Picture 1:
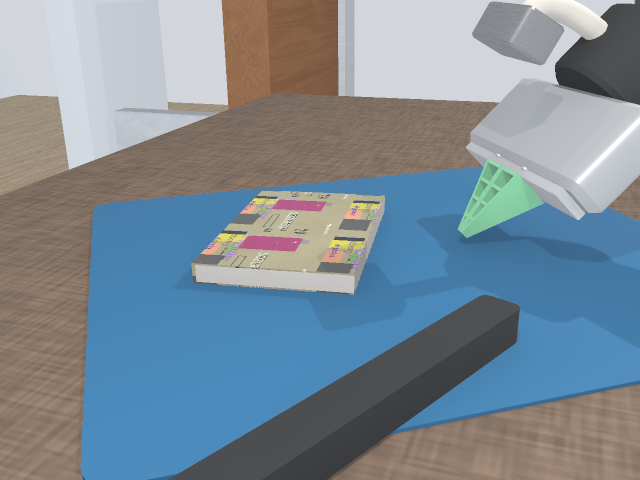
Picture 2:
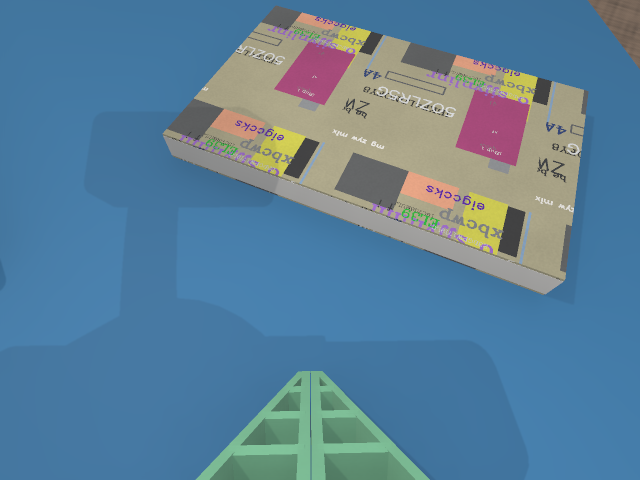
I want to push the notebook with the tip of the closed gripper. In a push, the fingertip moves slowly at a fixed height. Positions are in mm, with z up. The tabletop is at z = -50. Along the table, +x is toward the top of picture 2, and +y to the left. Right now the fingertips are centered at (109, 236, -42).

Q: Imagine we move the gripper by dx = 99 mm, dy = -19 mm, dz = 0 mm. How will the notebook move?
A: It slides, and turns clockwise by about 10° (seen from above).
